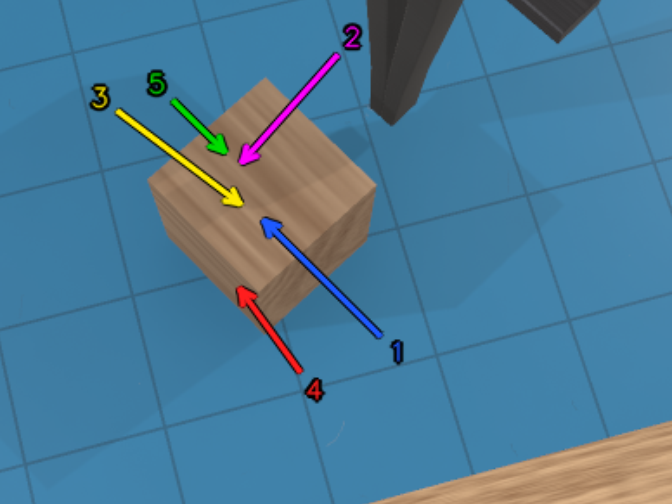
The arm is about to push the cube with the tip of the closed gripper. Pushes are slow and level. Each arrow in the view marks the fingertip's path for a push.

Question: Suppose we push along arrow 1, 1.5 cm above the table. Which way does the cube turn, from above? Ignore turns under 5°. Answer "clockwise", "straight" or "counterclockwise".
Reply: straight
